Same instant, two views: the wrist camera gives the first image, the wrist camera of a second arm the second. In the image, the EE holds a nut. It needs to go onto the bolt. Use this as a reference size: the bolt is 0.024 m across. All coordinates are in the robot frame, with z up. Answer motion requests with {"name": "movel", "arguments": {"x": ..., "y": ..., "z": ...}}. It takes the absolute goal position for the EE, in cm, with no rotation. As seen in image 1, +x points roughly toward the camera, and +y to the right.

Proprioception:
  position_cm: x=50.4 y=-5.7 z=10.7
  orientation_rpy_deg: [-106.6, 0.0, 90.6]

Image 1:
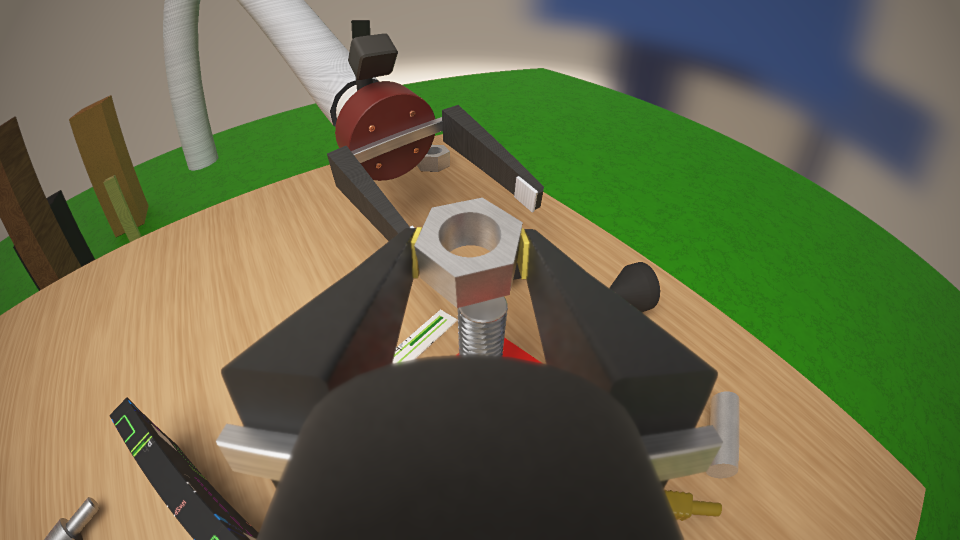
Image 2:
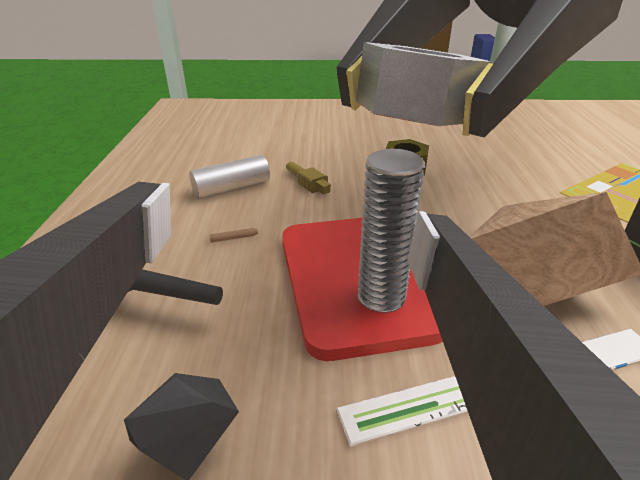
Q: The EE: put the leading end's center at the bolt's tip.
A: {"name": "movel", "arguments": {"x": 50.5, "y": -5.1, "z": 8.6}}
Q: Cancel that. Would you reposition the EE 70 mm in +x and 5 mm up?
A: {"name": "movel", "arguments": {"x": 57.4, "y": -5.7, "z": 11.2}}
